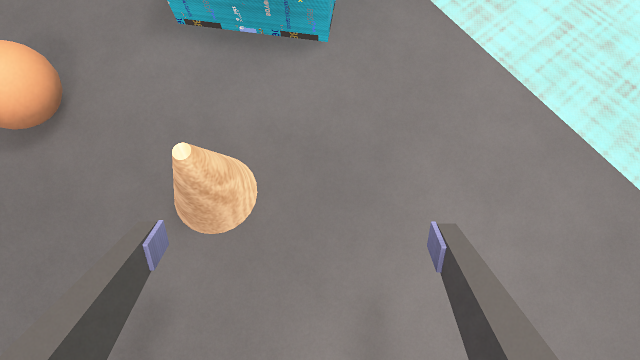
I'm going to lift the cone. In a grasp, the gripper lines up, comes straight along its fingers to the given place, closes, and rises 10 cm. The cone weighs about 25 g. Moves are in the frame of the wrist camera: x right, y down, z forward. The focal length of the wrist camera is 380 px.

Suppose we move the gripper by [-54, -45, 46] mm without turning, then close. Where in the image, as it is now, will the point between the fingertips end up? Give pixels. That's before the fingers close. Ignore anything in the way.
[193, 128]

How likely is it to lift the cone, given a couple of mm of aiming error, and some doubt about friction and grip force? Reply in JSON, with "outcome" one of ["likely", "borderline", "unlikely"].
{"outcome": "likely"}

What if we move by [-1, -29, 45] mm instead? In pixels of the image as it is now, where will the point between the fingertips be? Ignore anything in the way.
[299, 160]

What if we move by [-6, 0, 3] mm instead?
[281, 231]

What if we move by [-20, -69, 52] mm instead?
[263, 83]

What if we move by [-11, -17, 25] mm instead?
[276, 186]

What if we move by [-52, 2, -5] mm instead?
[152, 240]

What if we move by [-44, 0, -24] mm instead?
[151, 243]
